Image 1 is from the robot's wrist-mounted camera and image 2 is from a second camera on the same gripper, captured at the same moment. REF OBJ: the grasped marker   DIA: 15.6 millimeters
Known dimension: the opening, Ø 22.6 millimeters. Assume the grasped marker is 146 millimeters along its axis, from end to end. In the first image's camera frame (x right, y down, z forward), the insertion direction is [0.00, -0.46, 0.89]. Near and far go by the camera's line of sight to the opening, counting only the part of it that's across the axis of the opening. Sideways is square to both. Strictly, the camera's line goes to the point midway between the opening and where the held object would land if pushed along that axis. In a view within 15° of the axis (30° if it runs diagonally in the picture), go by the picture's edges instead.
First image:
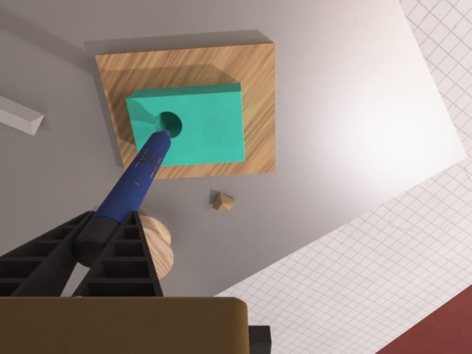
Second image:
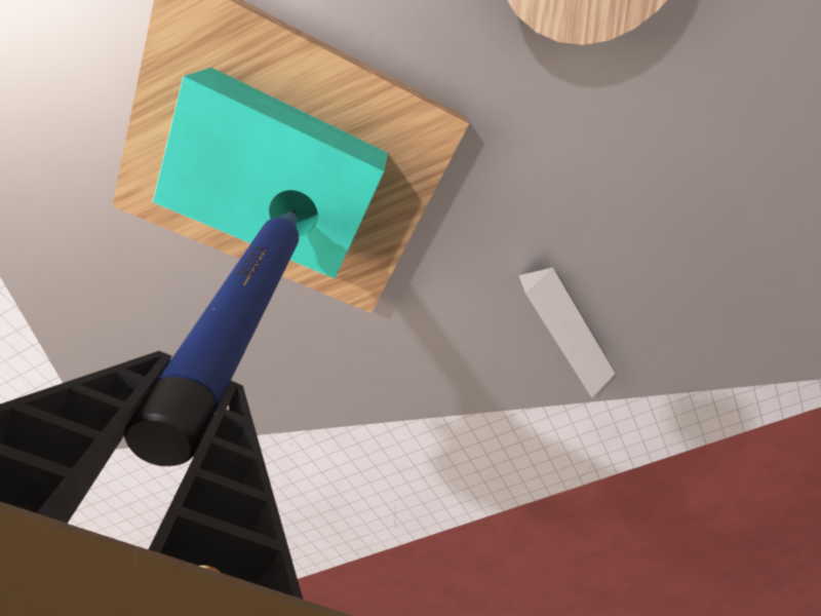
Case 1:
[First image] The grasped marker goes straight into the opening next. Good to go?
Yes. It's lined up and straight, so guide it straight in.
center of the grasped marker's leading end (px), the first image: (168, 128)
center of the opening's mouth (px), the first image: (168, 125)
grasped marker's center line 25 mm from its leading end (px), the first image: (161, 140)
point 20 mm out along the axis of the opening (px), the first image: (162, 133)
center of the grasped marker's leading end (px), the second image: (294, 211)
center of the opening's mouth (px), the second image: (293, 213)
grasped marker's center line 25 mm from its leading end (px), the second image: (282, 232)
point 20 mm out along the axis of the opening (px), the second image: (284, 230)
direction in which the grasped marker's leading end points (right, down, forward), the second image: [0.01, -0.50, 0.86]
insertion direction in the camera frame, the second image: [0.01, -0.50, 0.86]
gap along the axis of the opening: 2.2 mm
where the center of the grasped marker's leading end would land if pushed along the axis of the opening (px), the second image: (295, 209)
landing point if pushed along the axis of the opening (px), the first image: (168, 127)
